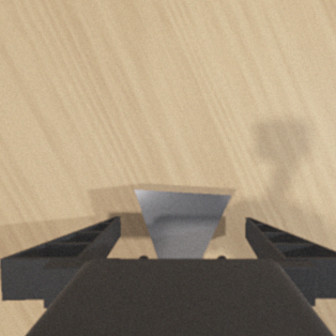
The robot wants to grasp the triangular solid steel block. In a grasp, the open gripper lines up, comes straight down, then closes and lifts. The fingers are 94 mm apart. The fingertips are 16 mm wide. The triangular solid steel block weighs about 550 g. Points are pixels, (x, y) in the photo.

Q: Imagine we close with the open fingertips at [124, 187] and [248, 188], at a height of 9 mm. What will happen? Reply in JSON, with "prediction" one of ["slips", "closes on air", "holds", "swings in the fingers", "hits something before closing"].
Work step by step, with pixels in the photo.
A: Way in: clear.
The fingers overlap it by 15 mm from their tips.
Width at the pads: 66 mm
Once gripped, the pads press on it head-on.
Weight: about 550 g
Center of mass: [181, 226], 27 mm horizontally from the middle of where it's gripped
The pads can hold that.
Answer: {"prediction": "holds"}
